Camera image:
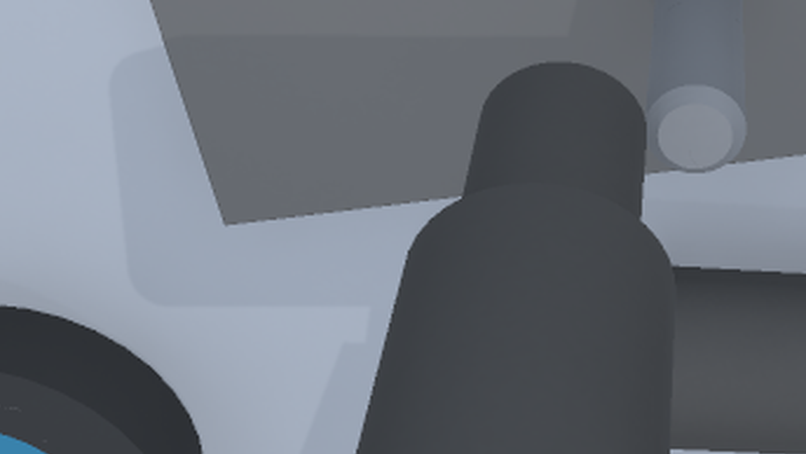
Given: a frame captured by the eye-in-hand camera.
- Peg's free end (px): (695, 136)
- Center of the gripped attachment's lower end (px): (563, 128)
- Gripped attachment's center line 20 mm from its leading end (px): (543, 269)
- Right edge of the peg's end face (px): (732, 140)
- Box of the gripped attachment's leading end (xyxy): [480, 60, 647, 193]
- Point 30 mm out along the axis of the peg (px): (690, 326)
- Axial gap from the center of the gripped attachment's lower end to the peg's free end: 1 mm
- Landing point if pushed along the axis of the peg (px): (564, 124)

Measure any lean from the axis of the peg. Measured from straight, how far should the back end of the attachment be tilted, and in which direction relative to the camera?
6°, toward the camera

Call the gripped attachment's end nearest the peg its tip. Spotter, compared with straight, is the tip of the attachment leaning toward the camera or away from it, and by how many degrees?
Toward the camera, 6°

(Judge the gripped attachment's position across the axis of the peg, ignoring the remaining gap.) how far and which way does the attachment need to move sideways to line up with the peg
12 mm right

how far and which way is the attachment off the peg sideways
12 mm left

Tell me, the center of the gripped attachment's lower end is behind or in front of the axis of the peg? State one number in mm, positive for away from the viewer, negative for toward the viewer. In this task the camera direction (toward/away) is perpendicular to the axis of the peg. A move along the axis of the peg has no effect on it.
0

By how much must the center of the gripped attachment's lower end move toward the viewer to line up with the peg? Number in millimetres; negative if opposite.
0
